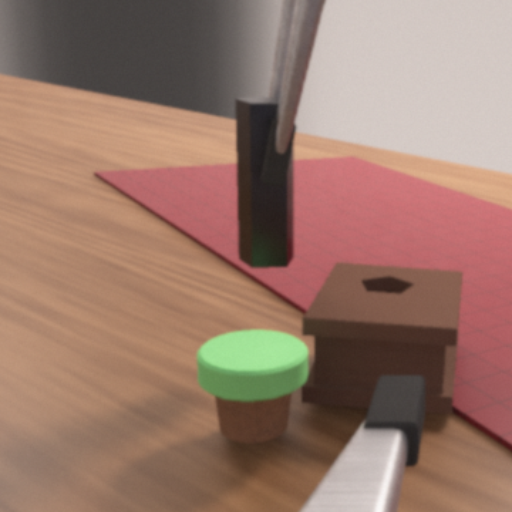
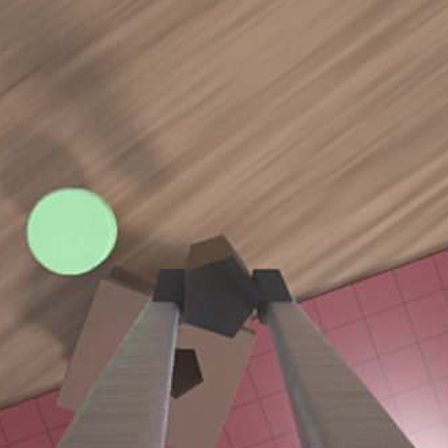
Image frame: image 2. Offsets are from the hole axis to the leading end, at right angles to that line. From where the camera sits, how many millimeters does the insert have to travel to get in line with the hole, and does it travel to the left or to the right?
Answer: 13 mm, to the left
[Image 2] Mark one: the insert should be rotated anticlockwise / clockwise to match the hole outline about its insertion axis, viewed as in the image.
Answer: clockwise
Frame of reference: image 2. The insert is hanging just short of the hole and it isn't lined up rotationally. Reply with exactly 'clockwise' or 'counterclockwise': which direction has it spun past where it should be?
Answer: counterclockwise
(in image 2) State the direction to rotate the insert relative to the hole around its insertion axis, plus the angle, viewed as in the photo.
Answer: clockwise, 20°
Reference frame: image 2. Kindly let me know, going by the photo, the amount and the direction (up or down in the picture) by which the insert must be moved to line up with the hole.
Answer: Down, 41 mm
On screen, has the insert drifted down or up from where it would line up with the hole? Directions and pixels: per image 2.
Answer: Up
